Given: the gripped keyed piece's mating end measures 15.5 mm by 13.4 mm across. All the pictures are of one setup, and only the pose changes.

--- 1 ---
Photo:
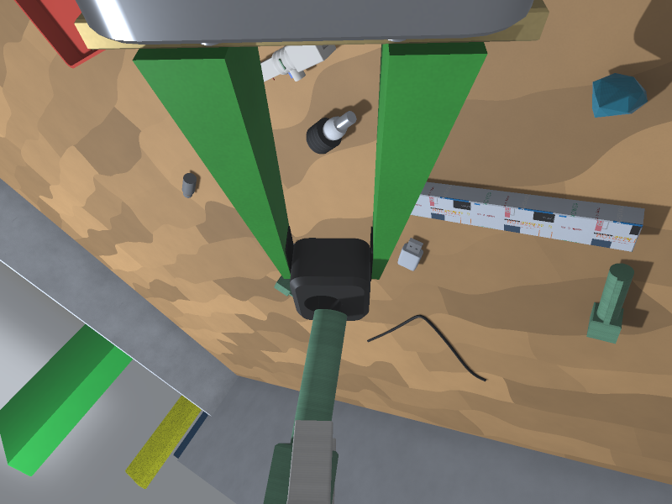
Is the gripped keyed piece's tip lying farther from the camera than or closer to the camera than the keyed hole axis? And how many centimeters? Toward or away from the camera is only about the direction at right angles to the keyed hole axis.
Farther, 0.35 cm

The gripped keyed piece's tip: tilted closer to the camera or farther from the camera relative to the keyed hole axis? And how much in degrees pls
Closer, 10 deg

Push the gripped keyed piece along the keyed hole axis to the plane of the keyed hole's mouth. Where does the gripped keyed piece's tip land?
[331, 308]

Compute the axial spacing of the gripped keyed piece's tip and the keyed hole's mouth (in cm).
0.24 cm

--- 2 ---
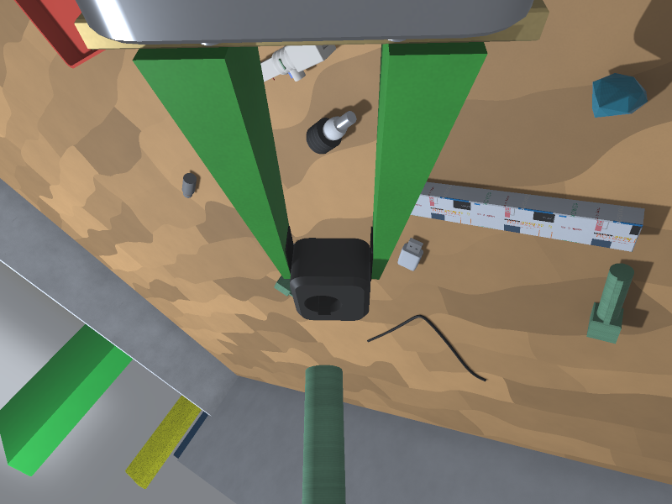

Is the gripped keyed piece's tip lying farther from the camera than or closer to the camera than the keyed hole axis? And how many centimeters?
Closer, 0.06 cm

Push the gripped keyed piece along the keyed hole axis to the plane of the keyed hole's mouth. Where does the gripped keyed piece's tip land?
[327, 304]

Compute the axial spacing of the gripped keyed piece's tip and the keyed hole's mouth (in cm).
2.69 cm

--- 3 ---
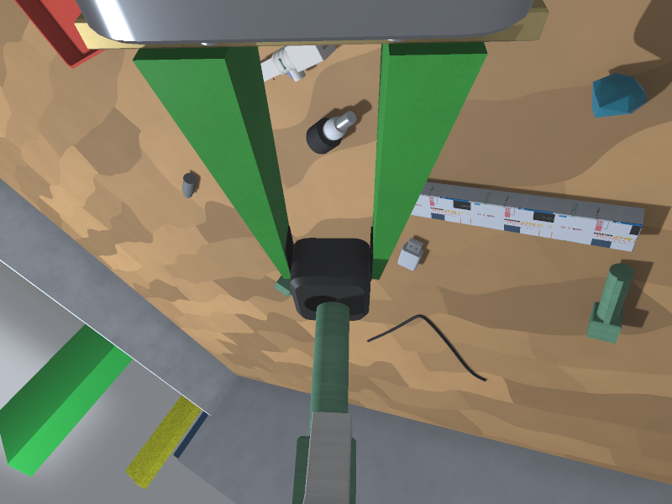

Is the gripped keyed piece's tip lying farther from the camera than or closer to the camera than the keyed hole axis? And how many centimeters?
Farther, 0.31 cm

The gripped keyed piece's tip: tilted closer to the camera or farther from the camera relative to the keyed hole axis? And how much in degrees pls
0 deg

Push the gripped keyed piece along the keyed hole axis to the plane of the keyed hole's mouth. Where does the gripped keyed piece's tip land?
[333, 308]

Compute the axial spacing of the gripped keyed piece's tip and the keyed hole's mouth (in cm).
0.05 cm

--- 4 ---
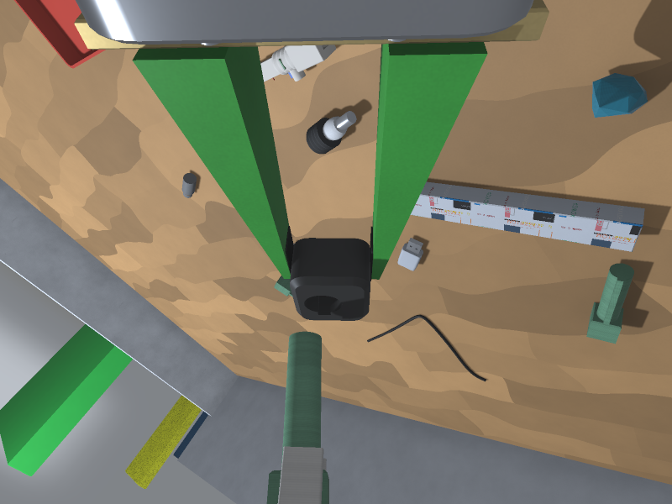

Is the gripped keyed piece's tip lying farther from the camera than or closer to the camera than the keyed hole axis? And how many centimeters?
Farther, 1.21 cm

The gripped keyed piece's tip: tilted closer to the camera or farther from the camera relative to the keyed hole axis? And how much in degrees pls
Farther, 2 deg

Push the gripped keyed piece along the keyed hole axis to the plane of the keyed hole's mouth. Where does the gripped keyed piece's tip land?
[307, 316]

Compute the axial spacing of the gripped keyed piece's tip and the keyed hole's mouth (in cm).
0.99 cm

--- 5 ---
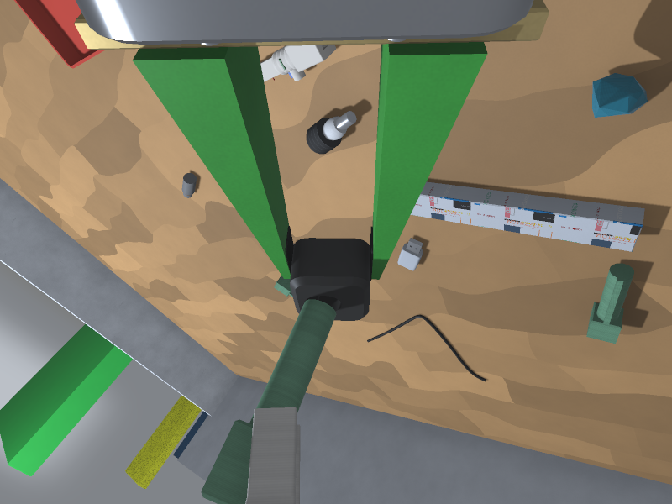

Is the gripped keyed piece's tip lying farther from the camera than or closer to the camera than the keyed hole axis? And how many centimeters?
Closer, 0.15 cm

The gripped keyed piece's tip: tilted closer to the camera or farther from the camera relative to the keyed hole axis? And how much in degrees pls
Farther, 2 deg

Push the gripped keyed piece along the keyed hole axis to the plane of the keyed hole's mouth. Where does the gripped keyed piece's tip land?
[320, 302]

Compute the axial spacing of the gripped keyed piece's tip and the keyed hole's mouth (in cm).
0.29 cm

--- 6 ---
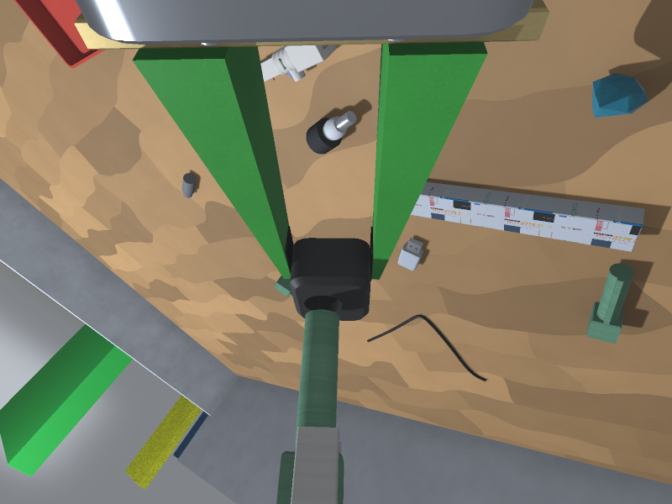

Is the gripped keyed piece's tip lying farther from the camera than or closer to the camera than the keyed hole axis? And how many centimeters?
0.00 cm

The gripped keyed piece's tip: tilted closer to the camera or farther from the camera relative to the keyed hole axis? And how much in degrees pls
0 deg

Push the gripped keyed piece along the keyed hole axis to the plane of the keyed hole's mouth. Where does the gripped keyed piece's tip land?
[323, 304]

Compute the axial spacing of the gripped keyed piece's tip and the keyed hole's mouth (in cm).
0.55 cm

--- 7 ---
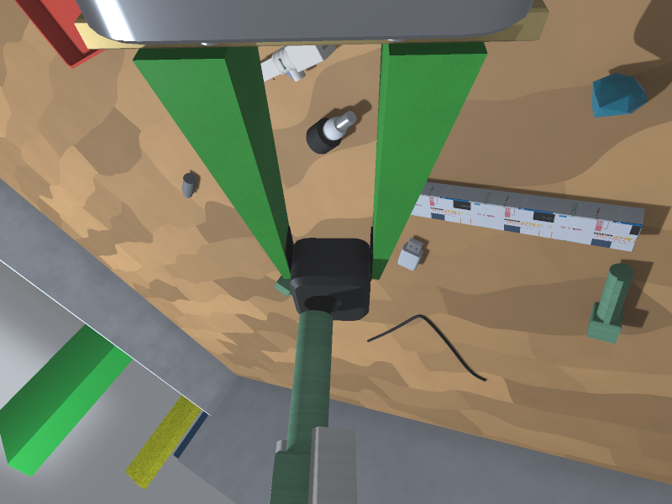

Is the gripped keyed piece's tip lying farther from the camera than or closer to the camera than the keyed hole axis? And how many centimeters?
Farther, 0.09 cm

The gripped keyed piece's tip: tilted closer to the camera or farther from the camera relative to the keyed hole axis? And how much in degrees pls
Farther, 1 deg

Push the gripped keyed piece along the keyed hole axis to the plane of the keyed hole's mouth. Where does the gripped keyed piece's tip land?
[317, 305]

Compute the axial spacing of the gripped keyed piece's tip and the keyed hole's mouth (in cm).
0.56 cm

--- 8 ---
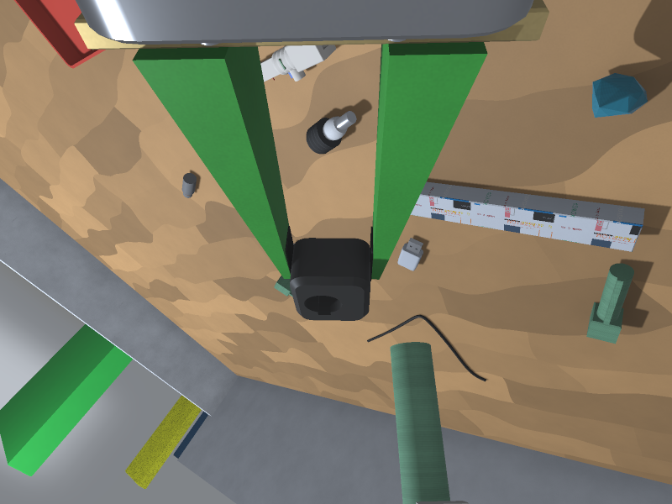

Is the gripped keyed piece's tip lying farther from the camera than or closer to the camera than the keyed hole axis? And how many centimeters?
Closer, 1.47 cm

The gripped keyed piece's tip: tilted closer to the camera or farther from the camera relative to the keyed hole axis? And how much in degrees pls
Closer, 8 deg

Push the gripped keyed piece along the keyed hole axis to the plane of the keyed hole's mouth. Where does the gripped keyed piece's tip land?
[405, 286]

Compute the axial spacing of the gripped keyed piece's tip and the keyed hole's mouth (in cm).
2.29 cm
